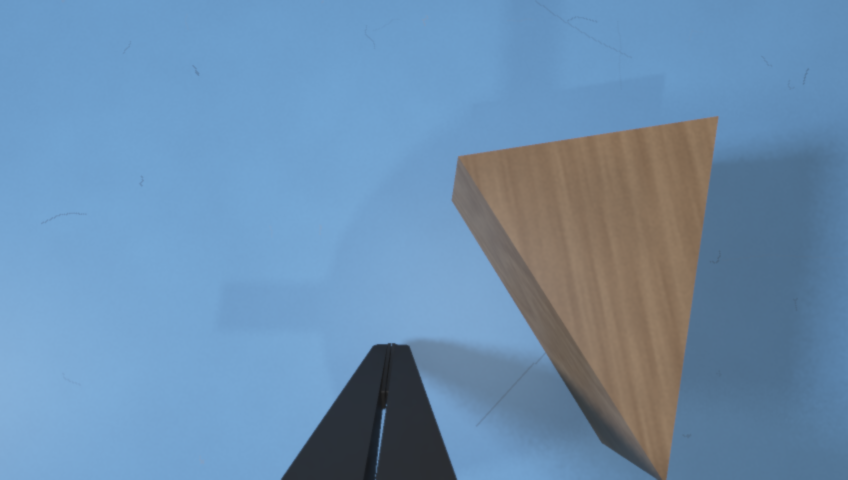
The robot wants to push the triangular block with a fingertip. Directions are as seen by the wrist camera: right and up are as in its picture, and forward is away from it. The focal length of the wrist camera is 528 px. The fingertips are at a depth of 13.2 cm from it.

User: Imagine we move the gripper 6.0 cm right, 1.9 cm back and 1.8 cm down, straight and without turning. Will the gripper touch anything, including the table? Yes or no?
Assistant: Yes

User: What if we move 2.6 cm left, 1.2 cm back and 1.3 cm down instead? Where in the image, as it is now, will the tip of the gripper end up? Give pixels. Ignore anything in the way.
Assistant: (275, 417)

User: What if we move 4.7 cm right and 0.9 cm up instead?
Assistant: (579, 316)
